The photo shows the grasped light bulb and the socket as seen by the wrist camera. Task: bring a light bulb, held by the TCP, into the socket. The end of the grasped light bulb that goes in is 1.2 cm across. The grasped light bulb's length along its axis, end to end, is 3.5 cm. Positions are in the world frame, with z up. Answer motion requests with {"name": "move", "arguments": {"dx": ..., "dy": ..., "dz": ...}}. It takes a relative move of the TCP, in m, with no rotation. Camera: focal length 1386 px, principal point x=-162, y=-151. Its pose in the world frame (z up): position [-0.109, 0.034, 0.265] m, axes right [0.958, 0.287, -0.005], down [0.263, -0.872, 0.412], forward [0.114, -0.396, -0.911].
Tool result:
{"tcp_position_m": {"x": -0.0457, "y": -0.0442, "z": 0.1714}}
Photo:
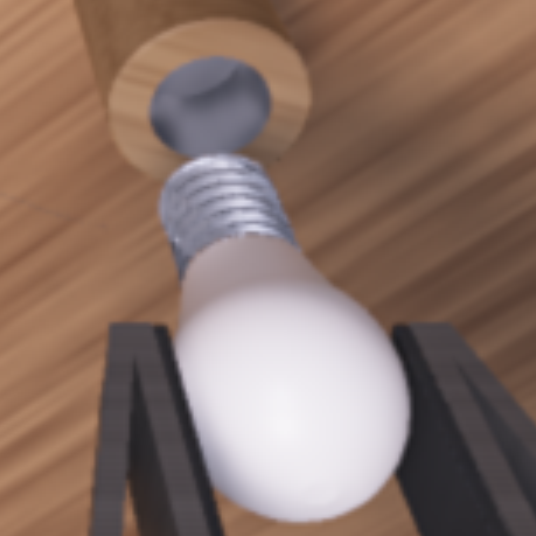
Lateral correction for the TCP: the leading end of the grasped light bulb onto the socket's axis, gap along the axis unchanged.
{"name": "move", "arguments": {"dx": 0.0013, "dy": 0.0029, "dz": 0.0000}}
